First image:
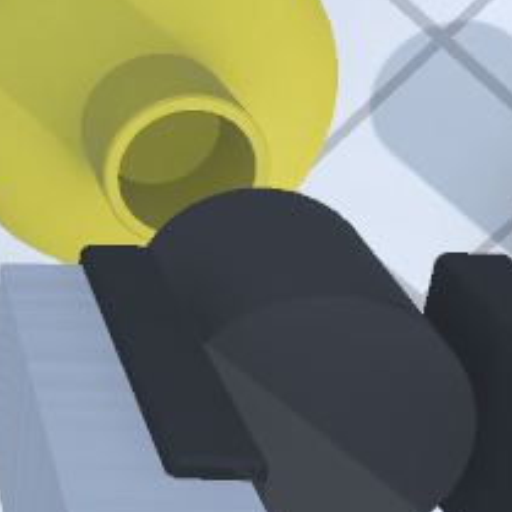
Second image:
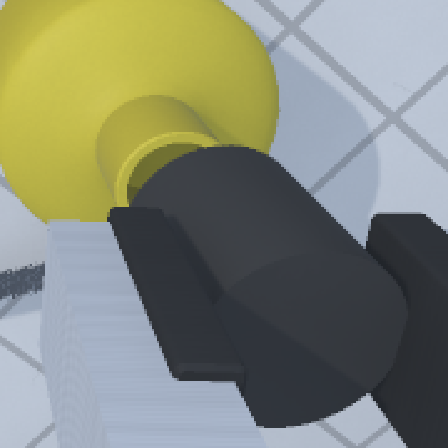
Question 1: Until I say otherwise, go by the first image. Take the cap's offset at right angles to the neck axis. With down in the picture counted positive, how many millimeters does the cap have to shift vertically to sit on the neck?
-5.0 mm
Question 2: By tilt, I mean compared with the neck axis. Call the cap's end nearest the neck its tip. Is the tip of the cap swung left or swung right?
It's swung right.
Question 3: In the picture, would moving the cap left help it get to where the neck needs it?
Yes
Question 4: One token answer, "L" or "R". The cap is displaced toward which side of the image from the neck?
R
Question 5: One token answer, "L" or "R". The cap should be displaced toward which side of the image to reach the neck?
L
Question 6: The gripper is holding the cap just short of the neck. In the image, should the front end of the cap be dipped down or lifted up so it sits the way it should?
up
